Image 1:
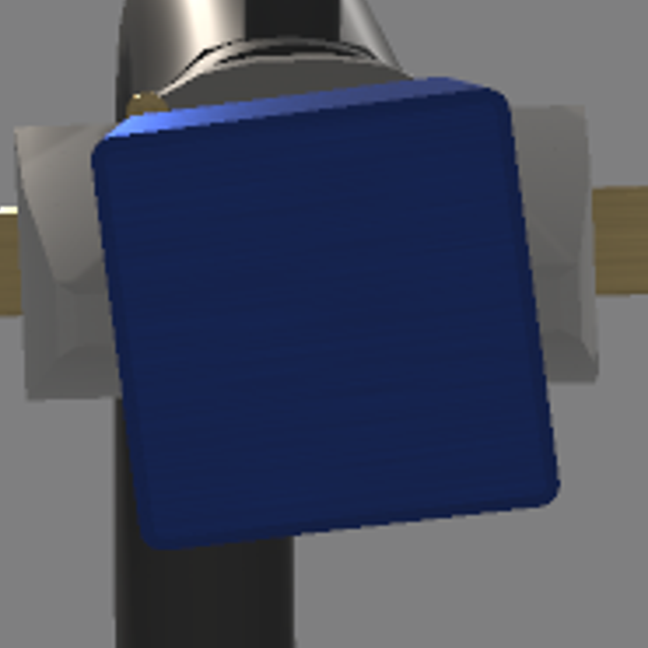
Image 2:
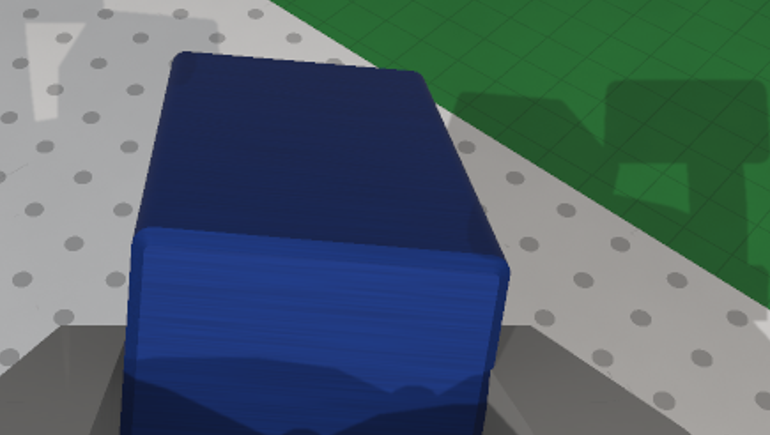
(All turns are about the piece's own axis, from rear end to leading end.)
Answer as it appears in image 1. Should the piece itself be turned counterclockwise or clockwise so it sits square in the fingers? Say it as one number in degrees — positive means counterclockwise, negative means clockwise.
-5
